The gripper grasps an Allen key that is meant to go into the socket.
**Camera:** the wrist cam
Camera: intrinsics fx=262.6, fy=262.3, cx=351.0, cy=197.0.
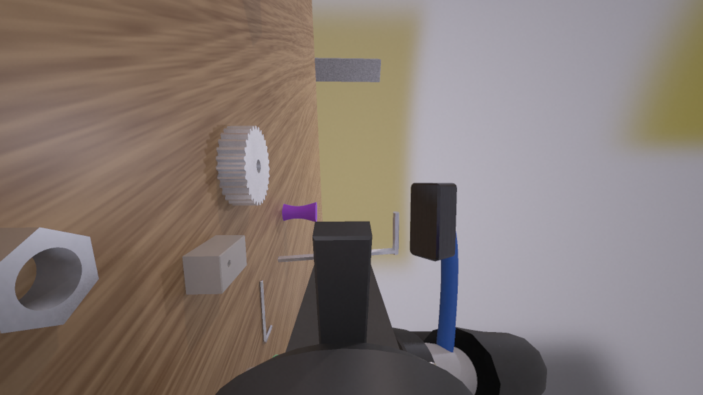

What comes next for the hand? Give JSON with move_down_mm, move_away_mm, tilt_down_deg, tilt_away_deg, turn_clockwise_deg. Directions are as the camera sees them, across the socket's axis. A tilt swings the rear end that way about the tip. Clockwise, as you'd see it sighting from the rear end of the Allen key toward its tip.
{"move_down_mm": 1.8, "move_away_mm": -0.3, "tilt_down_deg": 4, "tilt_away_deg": -3, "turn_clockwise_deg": 5}
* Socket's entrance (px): (229, 263)
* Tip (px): (278, 259)
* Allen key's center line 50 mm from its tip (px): (378, 252)
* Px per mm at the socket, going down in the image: 2.1
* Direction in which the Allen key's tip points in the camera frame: [-0.99, 0.05, -0.10]
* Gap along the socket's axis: 23.3 mm
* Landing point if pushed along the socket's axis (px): (229, 260)
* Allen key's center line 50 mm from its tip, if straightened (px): (379, 258)
